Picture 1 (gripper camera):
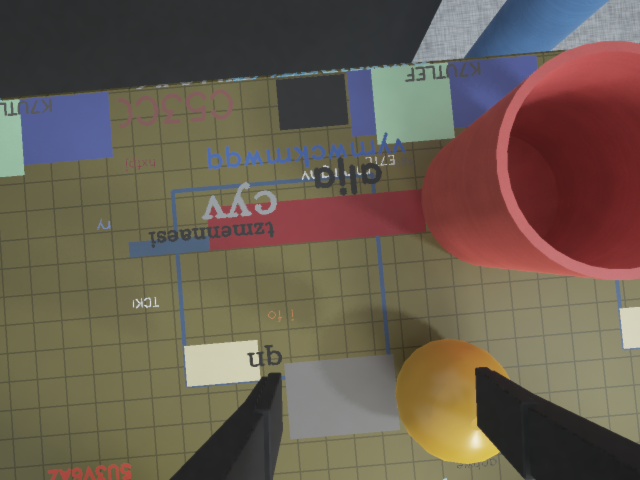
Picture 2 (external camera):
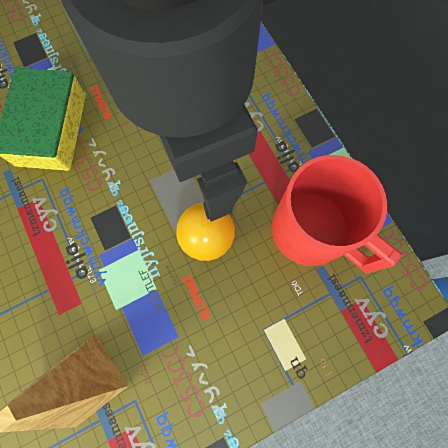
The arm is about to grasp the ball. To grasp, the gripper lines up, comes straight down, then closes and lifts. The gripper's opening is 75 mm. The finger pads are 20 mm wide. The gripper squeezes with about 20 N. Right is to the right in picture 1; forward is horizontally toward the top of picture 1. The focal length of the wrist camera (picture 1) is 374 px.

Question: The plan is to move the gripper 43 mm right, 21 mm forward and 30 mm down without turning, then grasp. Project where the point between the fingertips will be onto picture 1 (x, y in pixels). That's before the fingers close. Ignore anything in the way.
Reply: (460, 329)

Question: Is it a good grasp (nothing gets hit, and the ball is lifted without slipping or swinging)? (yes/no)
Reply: no

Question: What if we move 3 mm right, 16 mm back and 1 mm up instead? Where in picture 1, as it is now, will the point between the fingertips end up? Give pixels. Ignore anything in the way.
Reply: (386, 441)

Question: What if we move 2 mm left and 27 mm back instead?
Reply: (375, 469)

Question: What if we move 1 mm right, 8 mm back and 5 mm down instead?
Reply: (378, 414)
